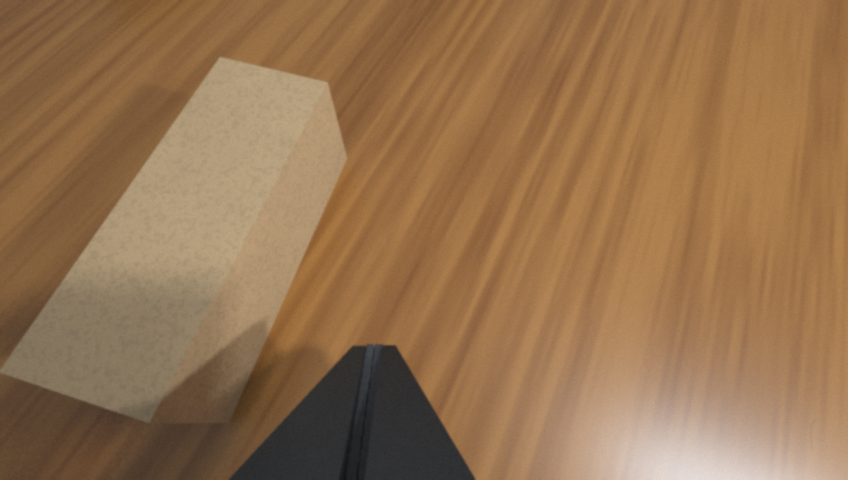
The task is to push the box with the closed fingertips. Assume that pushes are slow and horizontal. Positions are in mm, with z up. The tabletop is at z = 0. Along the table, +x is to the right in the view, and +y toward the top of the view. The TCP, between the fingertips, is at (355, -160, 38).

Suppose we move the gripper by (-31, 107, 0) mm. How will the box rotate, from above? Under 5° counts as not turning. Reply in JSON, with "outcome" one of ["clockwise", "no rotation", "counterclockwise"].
{"outcome": "counterclockwise"}

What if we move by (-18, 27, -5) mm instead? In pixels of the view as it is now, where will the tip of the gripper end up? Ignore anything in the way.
(320, 269)

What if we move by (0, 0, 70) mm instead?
(312, 264)

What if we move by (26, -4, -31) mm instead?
(463, 389)

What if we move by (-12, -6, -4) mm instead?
(330, 387)
